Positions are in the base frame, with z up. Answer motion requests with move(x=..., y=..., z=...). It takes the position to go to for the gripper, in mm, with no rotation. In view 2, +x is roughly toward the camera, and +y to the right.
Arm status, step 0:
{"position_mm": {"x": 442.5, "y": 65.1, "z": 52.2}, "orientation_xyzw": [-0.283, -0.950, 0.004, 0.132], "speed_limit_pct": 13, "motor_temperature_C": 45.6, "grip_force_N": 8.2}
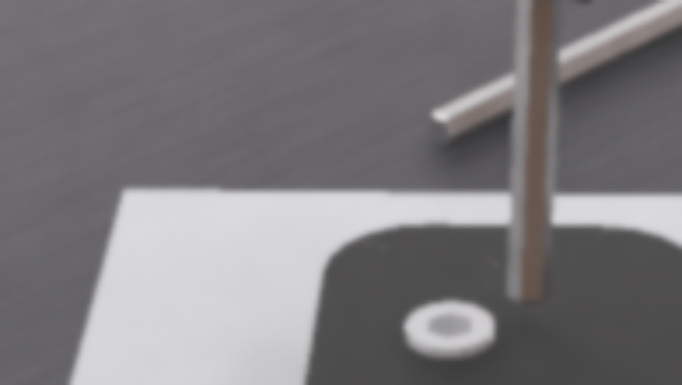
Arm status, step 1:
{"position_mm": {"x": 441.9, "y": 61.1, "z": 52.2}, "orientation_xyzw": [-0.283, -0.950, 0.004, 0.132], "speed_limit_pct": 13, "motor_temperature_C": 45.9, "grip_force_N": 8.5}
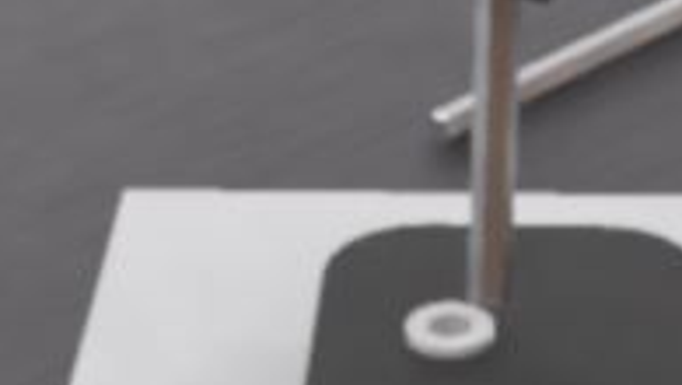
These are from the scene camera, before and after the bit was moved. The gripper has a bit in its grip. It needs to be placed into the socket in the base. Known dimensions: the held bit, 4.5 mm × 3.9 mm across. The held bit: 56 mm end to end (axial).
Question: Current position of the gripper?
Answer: {"x": 441.9, "y": 61.1, "z": 52.2}
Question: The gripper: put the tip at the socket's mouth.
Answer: move(x=443.8, y=56.7, z=50.9)
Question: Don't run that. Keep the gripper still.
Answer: move(x=441.9, y=61.1, z=52.2)
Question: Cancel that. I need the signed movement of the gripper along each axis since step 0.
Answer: {"x": -0.6, "y": -4.0, "z": 0.0}
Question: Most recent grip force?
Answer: 8.5 N
